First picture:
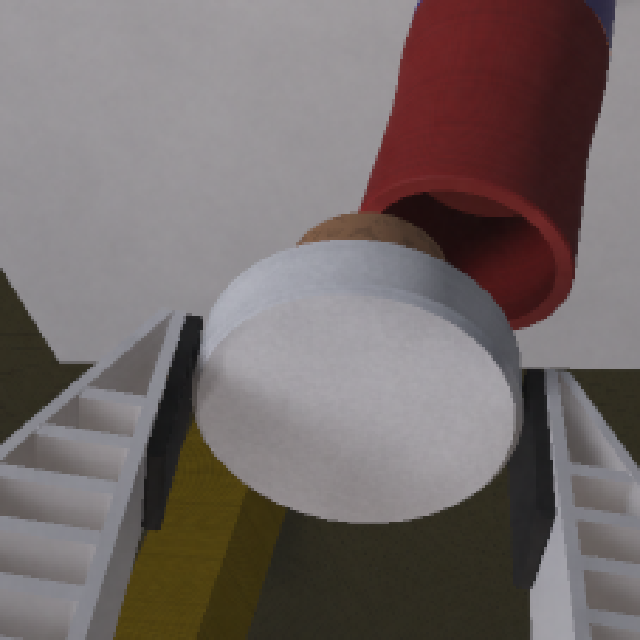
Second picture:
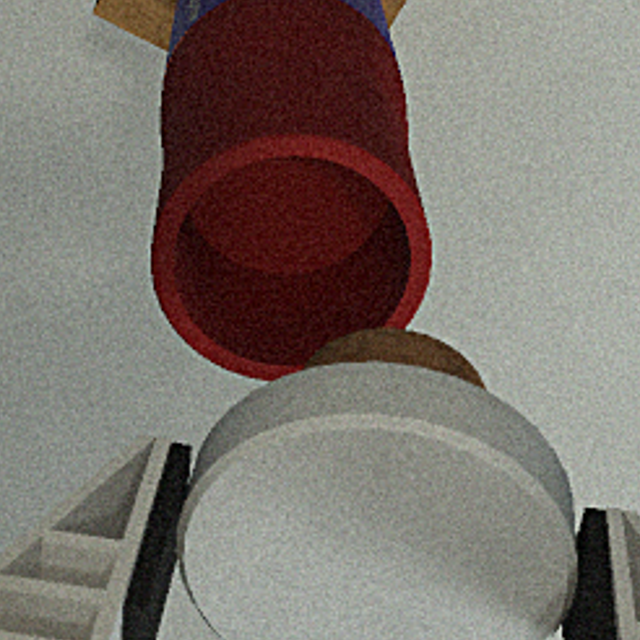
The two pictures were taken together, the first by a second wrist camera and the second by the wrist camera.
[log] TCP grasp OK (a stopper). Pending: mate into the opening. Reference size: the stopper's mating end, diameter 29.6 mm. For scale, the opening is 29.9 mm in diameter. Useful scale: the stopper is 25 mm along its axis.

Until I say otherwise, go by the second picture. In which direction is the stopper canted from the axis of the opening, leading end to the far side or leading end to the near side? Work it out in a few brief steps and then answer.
Leading end at [391, 404]
20 mm back along its center line: [378, 533]
If it were straight, that would be at [409, 514]
The difference has a component of 17.9 px to the far side
At about 7.73 px/mm, that's 17.9 / 7.73 = 2.3 mm
Its back end leans asin(2.3 / 20) = 7° that way, so its leading end points to the near side
Final answer: Near side
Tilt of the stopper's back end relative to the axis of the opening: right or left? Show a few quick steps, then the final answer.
Leading end at [391, 404]
20 mm back along its center line: [378, 533]
If it were straight, that would be at [409, 514]
The difference has a component of 32.6 px left
At about 9.5 px/mm, that's 32.6 / 9.5 = 3.4 mm
Its back end leans asin(3.4 / 20) = 10° that way, so its leading end points right
Final answer: Left
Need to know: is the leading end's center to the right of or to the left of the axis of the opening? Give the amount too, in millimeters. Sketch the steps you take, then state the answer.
Leading end at [391, 404], opening at [292, 264]
Gap along the axis ≈ 15.6 mm
Pushed straight in, it lands at [380, 335]
Its miss has a component of 79.0 px right
Scale that way ≈ 7.88 px/mm
Offset = 79.0 / 7.88 = 10.0 mm
Final answer: 10.0 mm right
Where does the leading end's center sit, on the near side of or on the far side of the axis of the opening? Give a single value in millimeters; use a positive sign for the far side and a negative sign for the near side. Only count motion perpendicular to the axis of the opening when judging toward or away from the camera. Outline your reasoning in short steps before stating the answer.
The second picture: leading end at [391, 404], opening at [292, 264]
The first picture: leading end at [369, 276], opening at [460, 260]
Let g be the gap along the axis, d the offset away from the second picture's camera, and s the offset to the right in the second picture
s ≈ 10.0 mm
In the second picture it looks 17.3 mm out along the axis: 0.48 g + 0.88 d - 0.05 s = 17.3
In the first picture it looks 5.4 mm out along the axis: 0.75 g - 0.65 d + 0.13 s = 5.4
Solving: g = 15.6 mm, d = 11.7 mm
Final answer: 11.7
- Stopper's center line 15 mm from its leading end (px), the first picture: [361, 353]
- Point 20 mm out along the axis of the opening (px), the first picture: [437, 363]
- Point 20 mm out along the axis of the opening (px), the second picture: [297, 350]
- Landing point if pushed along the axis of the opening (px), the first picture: [392, 199]
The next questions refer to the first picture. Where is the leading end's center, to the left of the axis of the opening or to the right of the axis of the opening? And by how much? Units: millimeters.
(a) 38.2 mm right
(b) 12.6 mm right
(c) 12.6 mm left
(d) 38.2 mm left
c
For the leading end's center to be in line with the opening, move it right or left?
Right
